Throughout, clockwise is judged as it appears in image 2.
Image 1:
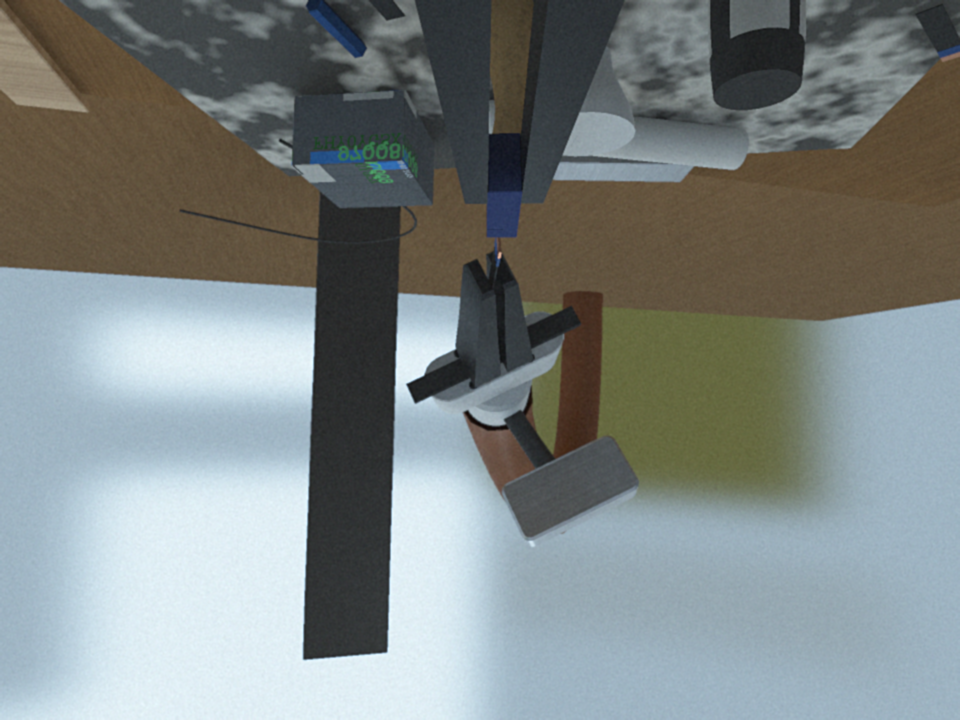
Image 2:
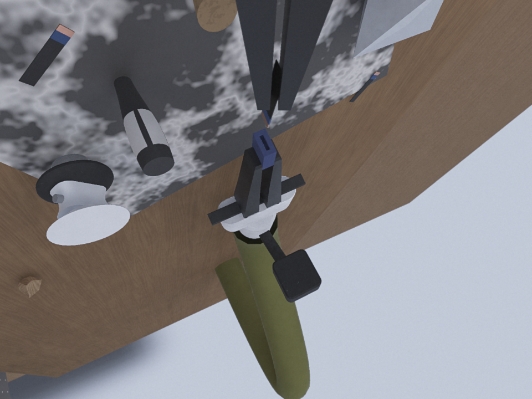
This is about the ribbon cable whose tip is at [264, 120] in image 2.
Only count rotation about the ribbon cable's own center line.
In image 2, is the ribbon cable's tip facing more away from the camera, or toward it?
away
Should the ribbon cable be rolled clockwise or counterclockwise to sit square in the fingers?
clockwise
